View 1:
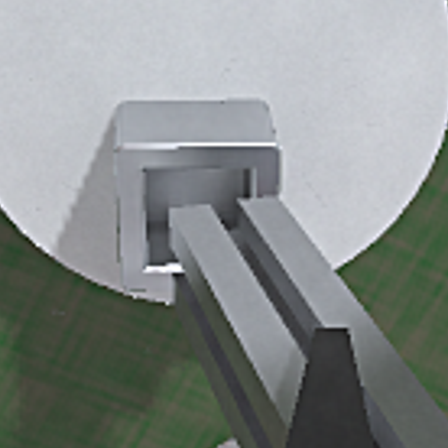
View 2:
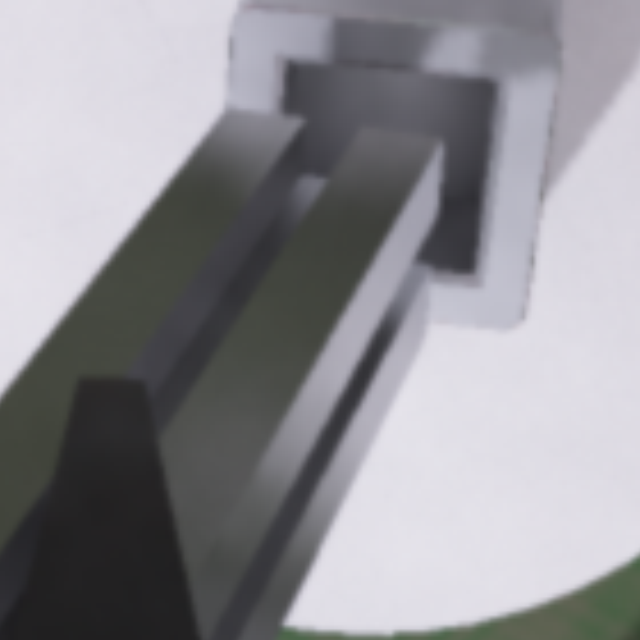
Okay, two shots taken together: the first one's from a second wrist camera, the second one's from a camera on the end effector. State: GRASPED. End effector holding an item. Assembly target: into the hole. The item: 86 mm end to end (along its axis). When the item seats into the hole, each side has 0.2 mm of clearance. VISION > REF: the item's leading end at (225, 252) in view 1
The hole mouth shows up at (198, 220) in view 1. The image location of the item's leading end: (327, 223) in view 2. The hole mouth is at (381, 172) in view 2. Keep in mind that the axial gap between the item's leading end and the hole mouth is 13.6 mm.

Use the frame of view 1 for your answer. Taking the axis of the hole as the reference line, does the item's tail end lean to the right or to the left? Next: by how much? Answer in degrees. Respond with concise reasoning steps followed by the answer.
Tip at (225, 252)
30 mm back along its center line: (270, 328)
If it were straight, that would be at (237, 339)
The difference has a component of 34.0 px to the right
At about 6.2 px/mm, that's 34.0 / 6.2 = 5.5 mm
Its tail end leans asin(5.5 / 30) = 11° that way, so its tip points to the left
Answer: 11° right
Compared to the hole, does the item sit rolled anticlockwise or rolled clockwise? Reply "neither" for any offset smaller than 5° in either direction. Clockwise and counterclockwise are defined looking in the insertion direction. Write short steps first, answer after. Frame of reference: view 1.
Across its tip, its midline runs from (171, 259) to (277, 245)
Matched to the hole, that would run from (171, 258) to (277, 246)
So it's rolled about 1° anticlockwise
Answer: neither
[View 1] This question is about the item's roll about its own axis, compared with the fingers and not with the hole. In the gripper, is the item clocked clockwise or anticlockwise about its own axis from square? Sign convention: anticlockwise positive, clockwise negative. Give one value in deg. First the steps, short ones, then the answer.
Across its tip, its midline runs from (171, 259) to (277, 245)
Square in the fingers, that would run from (171, 259) to (277, 245)
So it's rolled about 0°
Answer: 0
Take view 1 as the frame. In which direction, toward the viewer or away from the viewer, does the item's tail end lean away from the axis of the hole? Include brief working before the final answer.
Tip at (225, 252)
30 mm back along its center line: (270, 328)
If it were straight, that would be at (237, 339)
The difference has a component of 5.2 px toward the viewer
At about 5.24 px/mm, that's 5.2 / 5.24 = 1.0 mm
Its tail end leans asin(1.0 / 30) = 2° that way, so its tip points away from the viewer
Answer: Toward
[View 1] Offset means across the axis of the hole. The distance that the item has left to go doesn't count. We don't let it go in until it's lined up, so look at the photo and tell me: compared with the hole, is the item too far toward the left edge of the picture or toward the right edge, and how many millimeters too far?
Toward the right edge, 4.1 mm
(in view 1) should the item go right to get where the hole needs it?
no
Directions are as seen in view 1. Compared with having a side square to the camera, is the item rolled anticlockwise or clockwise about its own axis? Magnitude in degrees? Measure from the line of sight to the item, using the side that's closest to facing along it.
26° clockwise
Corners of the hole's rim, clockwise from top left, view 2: (284, 63), (500, 83), (475, 279), (268, 257)
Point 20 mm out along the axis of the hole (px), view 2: (368, 256)
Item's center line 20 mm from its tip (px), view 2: (266, 320)
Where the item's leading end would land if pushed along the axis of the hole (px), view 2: (338, 168)
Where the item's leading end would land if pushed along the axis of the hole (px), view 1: (220, 219)
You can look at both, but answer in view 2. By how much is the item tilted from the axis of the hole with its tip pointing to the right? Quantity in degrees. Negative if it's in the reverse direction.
10
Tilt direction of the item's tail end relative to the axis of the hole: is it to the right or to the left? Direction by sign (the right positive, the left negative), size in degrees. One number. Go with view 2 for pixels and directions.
-10
